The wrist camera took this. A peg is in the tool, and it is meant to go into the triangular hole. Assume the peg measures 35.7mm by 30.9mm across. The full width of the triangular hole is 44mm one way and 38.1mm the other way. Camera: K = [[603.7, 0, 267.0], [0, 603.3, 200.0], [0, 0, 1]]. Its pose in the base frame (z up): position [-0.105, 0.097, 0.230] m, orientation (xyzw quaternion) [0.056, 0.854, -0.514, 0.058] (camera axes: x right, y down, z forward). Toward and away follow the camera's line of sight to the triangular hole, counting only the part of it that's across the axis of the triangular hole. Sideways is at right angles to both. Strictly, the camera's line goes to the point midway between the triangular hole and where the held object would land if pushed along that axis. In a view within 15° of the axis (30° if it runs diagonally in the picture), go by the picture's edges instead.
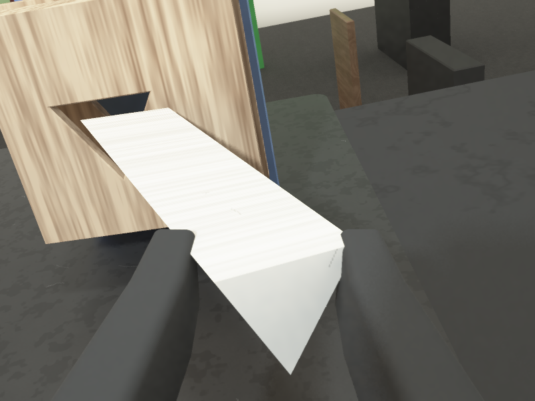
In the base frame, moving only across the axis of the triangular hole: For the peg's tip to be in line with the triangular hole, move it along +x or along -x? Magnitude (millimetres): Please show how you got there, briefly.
Move right ≈ -9.6 mm, along [-0.73, 0.03, -0.68]
Move to the far side ≈ 8.8 mm, along [0.68, -0.02, -0.74]
x: -9.6 × -0.73 + 8.8 × 0.68 = 13.0 mm
Final answer: +x, 13.0 mm
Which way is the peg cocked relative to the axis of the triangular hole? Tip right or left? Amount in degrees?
left, 20 deg
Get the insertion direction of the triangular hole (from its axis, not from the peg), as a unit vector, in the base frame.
[-0.04, -1.00, 0.00]
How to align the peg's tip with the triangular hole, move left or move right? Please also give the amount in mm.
left, 9.6 mm
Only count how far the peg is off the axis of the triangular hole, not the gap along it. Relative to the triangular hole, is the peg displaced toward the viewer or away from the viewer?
Toward the viewer
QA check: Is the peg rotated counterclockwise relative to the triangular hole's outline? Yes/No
No
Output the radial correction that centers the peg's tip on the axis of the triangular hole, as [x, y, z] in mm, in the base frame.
[13.0, -0.5, 0.0]
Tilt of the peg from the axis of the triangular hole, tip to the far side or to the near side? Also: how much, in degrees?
far side, 19 deg
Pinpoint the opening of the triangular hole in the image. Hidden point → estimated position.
x=107, y=127
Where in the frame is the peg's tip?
x=128, y=138
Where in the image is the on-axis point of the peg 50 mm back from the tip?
x=168, y=178
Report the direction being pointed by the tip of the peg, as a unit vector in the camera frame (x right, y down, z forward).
[-0.45, -0.35, 0.82]
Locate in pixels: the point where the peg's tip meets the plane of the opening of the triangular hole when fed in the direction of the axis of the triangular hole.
x=136, y=123
